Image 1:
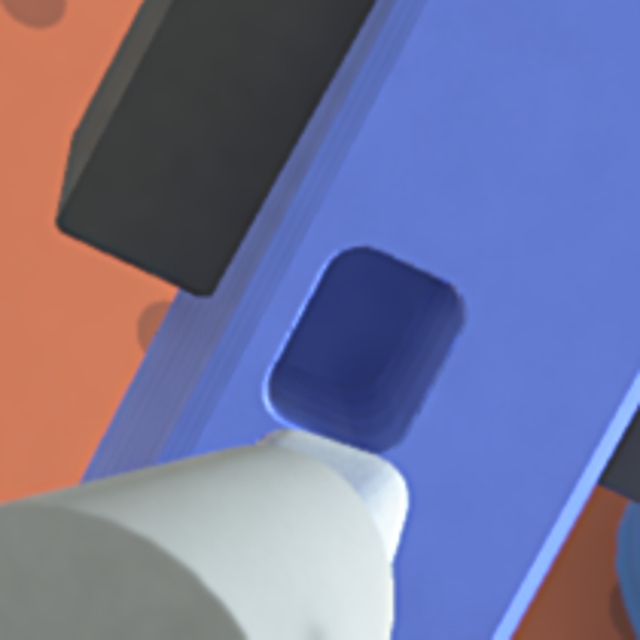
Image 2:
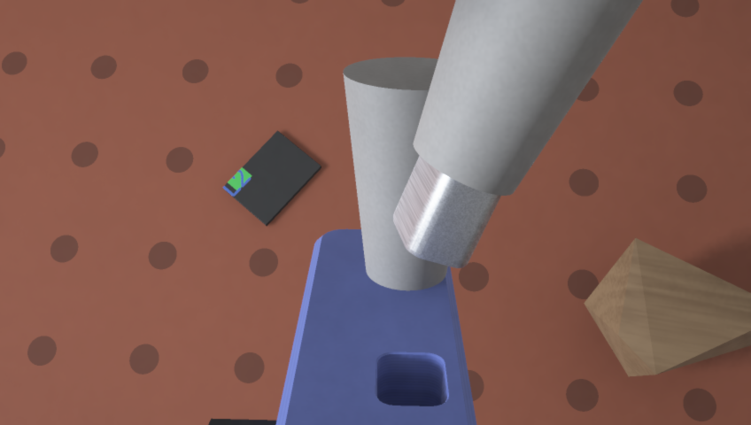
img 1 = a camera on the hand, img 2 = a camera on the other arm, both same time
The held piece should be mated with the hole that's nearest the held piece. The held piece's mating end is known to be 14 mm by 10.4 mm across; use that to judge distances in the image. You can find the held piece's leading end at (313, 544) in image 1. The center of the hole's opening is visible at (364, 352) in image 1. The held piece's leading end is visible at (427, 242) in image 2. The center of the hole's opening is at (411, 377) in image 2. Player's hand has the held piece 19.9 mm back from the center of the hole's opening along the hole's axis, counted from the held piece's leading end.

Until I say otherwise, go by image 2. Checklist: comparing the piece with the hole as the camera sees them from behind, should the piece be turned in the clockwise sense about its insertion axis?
Yes

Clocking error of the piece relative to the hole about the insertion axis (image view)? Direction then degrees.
CCW 13 deg

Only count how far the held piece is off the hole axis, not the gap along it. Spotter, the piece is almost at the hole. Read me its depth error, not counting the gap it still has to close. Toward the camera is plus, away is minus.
-7.4 mm

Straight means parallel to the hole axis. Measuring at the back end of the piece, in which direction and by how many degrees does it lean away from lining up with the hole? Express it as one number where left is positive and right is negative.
-21°

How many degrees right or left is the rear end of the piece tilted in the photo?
21° right.

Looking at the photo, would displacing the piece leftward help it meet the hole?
Yes

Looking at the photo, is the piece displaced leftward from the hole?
No
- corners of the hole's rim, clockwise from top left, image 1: (343, 234), (478, 298), (386, 469), (252, 407)
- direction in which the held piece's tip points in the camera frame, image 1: [0.32, -0.01, 0.95]
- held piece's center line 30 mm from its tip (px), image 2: (512, 62)
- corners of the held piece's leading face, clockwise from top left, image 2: (390, 214), (444, 230), (468, 271), (408, 255)
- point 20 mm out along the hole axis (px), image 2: (416, 261)
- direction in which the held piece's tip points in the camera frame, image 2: [-0.37, 0.86, 0.36]
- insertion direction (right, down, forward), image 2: [-0.02, 0.93, 0.37]
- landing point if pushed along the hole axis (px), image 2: (422, 352)
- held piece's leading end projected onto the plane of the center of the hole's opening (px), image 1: (292, 428)

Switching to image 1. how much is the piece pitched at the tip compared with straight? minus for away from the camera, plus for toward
-14°

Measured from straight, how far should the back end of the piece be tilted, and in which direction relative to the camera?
14°, away from the camera
